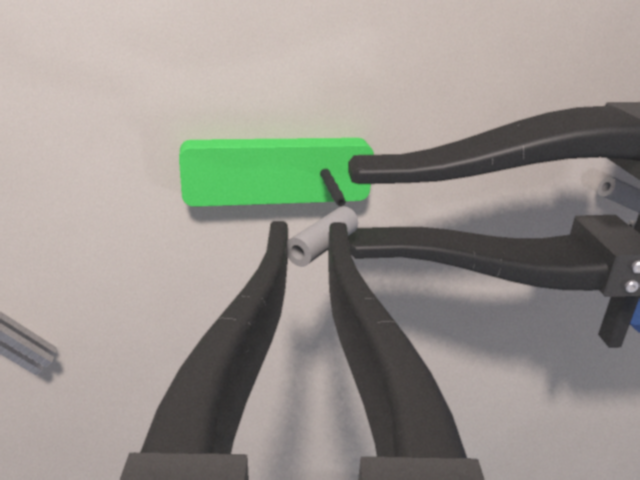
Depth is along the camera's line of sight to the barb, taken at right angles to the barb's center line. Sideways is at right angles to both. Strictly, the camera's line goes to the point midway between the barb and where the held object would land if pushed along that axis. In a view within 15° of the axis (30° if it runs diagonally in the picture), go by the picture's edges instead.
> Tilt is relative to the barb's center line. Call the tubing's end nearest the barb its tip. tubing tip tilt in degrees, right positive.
37

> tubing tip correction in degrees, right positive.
-37

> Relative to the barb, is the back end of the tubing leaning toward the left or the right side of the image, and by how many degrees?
Toward the left side, 37 degrees

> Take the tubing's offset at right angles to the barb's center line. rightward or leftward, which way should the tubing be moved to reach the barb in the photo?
rightward

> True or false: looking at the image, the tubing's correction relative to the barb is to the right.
True

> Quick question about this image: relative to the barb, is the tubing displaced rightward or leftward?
It's displaced leftward.

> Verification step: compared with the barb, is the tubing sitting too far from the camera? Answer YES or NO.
NO

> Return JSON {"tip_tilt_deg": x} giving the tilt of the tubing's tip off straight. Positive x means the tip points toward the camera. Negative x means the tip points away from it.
{"tip_tilt_deg": -26}

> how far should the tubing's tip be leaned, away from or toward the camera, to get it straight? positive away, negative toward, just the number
-26°

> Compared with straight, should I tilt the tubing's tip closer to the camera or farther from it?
Closer to the camera.
